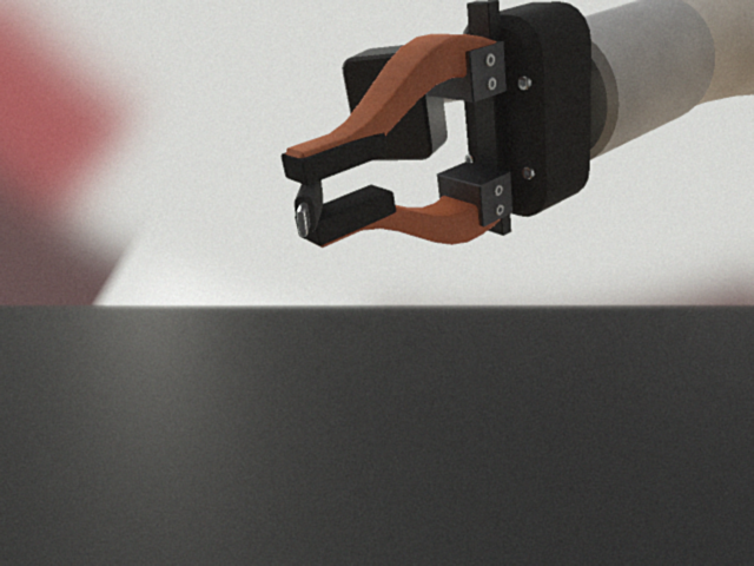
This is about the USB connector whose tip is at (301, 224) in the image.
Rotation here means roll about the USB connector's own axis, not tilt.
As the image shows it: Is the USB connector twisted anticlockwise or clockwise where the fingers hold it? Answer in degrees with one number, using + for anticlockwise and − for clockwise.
-5
